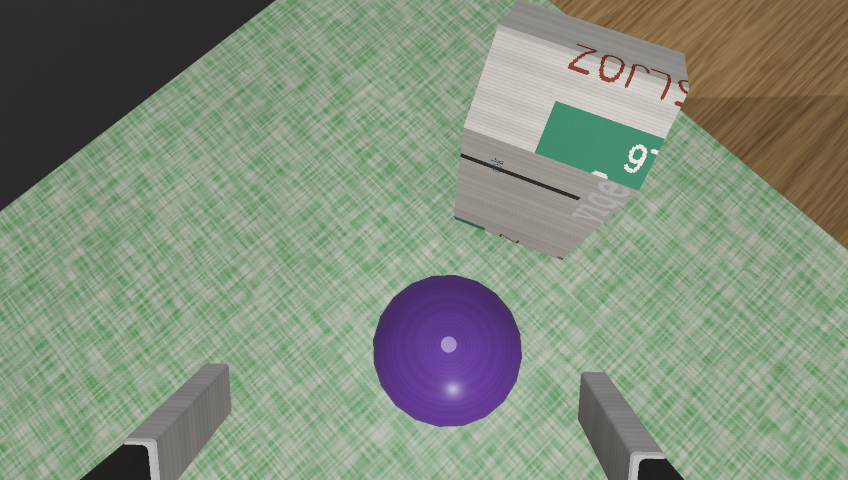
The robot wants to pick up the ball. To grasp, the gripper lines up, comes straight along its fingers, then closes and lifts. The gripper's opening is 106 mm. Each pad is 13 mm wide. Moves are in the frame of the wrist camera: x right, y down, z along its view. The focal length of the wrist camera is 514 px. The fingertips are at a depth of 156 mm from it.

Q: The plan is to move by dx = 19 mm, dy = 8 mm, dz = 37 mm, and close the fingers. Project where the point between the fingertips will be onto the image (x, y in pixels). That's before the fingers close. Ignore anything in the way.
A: (457, 385)

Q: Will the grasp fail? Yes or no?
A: Yes
